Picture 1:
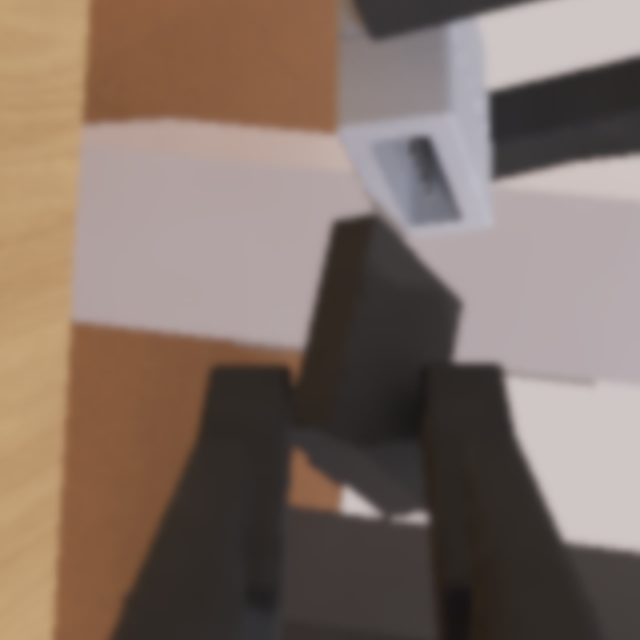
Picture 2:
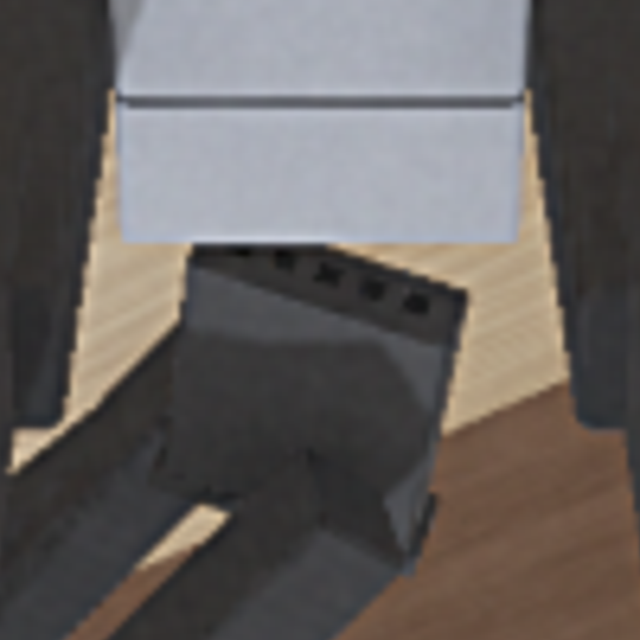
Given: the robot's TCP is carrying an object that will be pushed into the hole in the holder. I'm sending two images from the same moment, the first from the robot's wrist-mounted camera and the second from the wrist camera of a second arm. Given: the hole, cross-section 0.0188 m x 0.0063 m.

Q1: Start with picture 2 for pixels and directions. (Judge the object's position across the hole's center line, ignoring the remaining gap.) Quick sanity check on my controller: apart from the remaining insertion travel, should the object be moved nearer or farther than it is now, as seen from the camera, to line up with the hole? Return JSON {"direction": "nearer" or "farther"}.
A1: {"direction": "nearer"}
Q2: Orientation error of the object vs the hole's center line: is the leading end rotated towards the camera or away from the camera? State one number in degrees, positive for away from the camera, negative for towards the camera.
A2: -9.5
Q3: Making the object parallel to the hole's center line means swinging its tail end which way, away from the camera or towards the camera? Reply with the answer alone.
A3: Towards
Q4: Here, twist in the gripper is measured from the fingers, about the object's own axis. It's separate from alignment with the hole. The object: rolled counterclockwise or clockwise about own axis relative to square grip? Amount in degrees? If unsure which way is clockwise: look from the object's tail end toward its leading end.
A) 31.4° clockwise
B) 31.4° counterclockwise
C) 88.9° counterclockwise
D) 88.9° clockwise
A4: B
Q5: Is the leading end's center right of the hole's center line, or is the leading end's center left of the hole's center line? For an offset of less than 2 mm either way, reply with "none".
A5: none
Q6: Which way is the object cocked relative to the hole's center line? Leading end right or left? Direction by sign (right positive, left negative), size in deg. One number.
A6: +6.1
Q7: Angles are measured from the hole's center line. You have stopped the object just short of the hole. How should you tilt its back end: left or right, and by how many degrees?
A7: Right, 6.1°
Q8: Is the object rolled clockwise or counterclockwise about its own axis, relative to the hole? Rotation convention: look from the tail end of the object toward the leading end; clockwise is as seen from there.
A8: Counterclockwise
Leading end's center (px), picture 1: (400, 260)
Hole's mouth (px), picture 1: (418, 183)
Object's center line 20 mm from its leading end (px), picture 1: (364, 440)
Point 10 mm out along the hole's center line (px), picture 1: (420, 271)
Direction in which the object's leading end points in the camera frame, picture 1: [0.16, -0.87, 0.47]
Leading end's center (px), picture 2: (328, 274)
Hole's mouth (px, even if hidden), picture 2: (319, 190)
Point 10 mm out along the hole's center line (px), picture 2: (319, 316)
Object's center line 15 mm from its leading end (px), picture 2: (304, 422)
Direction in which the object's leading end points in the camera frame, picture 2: [0.11, -0.75, -0.65]
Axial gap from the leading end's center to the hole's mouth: 8.3 mm
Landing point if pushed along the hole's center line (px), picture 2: (329, 170)
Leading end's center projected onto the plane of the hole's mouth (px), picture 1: (398, 188)
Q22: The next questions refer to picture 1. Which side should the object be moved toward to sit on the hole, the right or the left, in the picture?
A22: right
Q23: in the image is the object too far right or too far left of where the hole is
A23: too far left
